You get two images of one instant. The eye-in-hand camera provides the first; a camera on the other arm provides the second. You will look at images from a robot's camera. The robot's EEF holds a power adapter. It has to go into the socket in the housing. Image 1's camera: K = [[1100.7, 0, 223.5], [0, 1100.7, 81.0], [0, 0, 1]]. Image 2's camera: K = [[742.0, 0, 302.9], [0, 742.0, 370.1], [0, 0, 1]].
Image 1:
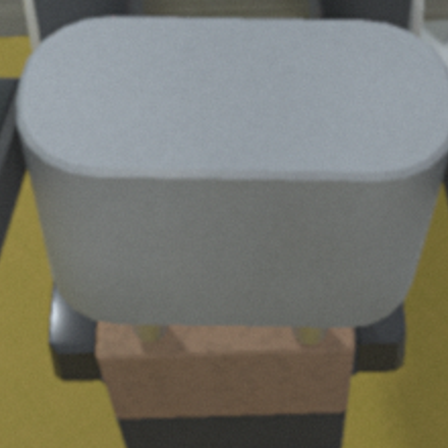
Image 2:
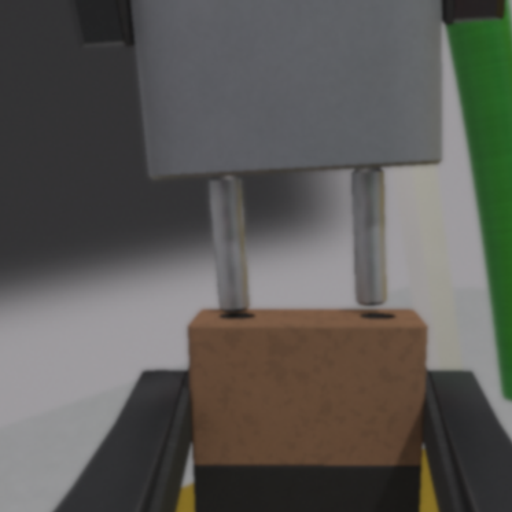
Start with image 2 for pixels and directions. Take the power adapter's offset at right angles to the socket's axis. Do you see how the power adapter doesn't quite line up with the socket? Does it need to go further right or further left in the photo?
It needs to go further right.
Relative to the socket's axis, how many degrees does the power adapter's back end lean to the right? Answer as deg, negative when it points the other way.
-3
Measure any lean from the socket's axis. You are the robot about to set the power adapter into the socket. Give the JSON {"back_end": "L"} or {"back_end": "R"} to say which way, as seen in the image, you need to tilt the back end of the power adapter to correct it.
{"back_end": "R"}
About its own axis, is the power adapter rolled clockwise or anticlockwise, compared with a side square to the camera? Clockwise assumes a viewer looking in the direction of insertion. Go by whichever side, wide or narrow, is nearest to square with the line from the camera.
clockwise
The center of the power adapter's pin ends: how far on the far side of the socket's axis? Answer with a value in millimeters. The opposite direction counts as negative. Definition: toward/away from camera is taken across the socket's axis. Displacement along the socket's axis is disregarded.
3.0
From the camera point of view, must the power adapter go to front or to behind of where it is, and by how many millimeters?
To front, 3.0 mm
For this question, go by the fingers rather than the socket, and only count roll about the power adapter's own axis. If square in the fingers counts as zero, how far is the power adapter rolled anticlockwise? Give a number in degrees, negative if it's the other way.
1
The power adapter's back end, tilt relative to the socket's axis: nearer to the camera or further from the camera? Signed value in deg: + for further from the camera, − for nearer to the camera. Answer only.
-1
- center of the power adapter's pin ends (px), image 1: (229, 328)
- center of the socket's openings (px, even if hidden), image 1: (224, 308)
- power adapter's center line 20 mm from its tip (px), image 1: (232, 242)
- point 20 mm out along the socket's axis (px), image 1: (216, 223)
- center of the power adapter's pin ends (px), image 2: (302, 306)
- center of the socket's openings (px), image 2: (307, 316)
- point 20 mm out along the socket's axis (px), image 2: (307, 162)
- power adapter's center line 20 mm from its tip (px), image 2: (294, 157)
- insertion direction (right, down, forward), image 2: [0.00, 0.97, 0.25]
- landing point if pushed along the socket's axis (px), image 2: (302, 312)
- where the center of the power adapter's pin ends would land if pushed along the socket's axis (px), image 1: (229, 331)
